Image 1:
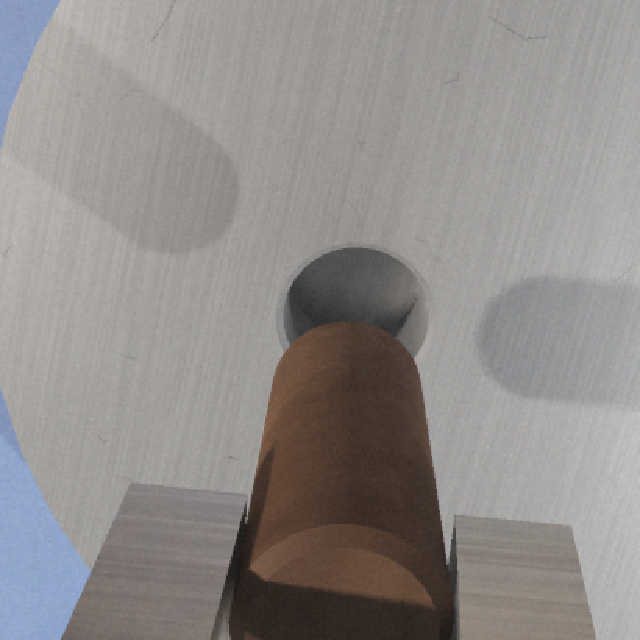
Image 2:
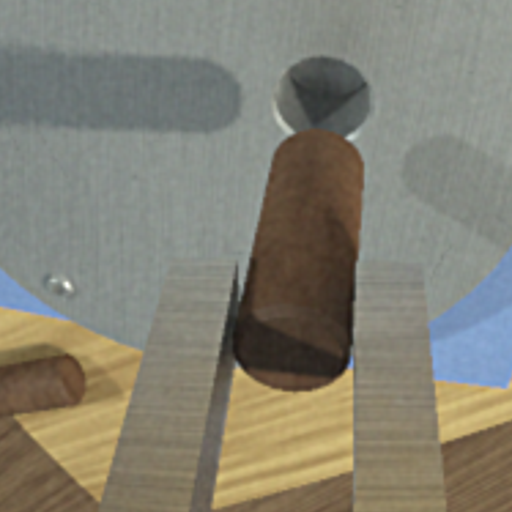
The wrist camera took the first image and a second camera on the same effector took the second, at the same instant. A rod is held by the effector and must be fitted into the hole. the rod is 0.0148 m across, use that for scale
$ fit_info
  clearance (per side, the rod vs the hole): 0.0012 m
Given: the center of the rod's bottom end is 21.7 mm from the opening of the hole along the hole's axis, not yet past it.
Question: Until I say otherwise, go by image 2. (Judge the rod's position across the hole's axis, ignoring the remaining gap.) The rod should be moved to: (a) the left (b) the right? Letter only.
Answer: a
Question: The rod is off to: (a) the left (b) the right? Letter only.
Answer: b
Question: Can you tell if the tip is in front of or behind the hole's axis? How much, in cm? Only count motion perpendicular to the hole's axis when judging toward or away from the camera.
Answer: in front, 0.01 cm
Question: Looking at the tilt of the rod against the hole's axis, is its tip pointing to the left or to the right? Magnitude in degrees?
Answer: 0°
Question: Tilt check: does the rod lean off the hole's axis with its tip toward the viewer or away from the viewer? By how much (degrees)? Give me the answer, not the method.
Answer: 0°
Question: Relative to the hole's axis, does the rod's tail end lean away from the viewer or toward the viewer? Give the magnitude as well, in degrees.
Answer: 0°
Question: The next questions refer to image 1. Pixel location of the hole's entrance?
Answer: [356, 319]
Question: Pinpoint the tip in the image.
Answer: [347, 388]
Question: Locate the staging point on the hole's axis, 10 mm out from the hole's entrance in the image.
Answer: [356, 349]
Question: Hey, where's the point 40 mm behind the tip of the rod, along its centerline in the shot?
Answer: [342, 607]
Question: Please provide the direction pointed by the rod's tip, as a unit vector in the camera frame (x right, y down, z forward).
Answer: [-0.03, -0.24, 0.97]
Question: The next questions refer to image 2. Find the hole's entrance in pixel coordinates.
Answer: [322, 102]
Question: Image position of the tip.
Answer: [318, 166]
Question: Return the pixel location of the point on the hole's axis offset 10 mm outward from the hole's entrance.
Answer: [318, 129]
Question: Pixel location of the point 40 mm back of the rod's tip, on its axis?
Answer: [293, 336]
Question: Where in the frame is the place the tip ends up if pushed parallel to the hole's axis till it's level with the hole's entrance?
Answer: [328, 102]
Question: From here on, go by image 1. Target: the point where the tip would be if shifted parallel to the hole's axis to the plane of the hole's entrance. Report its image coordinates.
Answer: [347, 319]
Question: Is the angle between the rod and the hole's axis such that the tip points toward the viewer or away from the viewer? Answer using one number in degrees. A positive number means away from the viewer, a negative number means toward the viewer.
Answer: 0
